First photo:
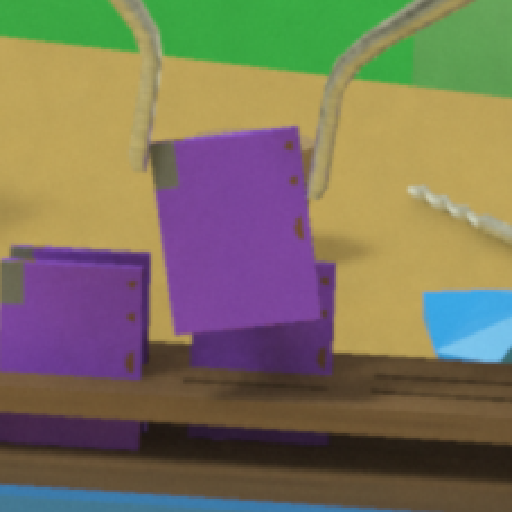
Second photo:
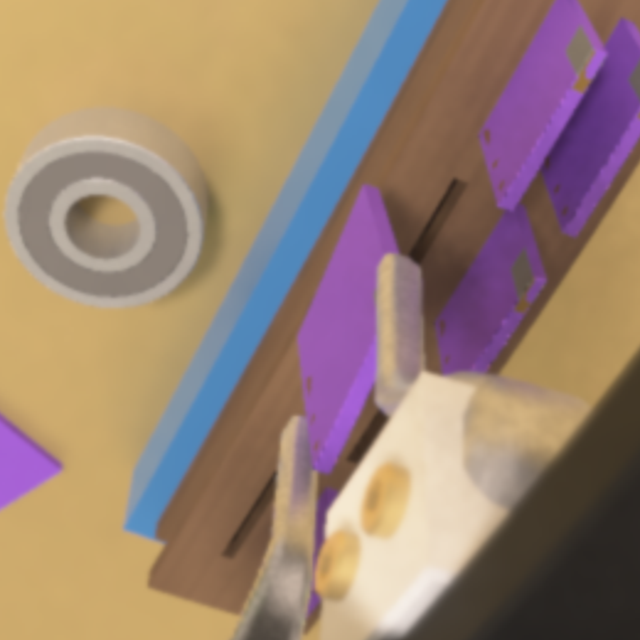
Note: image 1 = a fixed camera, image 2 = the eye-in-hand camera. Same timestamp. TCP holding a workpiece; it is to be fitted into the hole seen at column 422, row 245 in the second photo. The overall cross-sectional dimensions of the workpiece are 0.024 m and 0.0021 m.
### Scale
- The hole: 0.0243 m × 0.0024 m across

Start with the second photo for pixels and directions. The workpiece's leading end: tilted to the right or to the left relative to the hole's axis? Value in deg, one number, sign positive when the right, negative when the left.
-4.6

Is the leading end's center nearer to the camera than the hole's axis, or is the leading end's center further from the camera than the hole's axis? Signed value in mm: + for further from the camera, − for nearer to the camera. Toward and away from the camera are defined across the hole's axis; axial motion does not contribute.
-7.6

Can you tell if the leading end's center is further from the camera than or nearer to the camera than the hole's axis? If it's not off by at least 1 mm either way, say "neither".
Nearer

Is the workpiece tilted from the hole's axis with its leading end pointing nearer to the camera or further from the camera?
Further

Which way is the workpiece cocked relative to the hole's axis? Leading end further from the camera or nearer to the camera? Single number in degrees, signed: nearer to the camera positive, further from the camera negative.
-7.9

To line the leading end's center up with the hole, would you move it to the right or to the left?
Right

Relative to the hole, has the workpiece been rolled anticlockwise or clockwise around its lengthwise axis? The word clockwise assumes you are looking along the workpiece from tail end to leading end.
Anticlockwise

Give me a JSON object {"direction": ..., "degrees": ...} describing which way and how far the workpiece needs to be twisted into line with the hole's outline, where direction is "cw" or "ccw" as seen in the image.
{"direction": "cw", "degrees": 3.3}

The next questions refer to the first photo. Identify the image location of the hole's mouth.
(255, 384)

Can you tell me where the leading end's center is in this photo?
(248, 326)

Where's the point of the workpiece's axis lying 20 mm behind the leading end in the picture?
(232, 207)

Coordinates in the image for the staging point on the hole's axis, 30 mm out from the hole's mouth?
(262, 211)

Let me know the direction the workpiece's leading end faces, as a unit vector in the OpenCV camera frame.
[0.13, 0.95, 0.27]

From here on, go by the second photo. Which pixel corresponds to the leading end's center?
(336, 264)

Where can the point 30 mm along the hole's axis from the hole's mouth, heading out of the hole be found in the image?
(441, 374)

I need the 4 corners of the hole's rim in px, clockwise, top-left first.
(453, 177), (468, 183), (392, 309), (378, 304)

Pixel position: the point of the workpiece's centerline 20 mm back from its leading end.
(351, 336)

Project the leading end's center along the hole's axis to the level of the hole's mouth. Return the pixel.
(335, 209)

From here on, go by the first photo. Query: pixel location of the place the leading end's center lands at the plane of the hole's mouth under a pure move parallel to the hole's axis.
(245, 409)

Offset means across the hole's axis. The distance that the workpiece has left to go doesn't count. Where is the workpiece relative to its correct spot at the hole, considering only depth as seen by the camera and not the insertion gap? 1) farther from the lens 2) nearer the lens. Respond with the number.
2

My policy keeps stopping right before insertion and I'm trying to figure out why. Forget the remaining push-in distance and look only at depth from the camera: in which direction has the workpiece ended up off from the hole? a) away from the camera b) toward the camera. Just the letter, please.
b
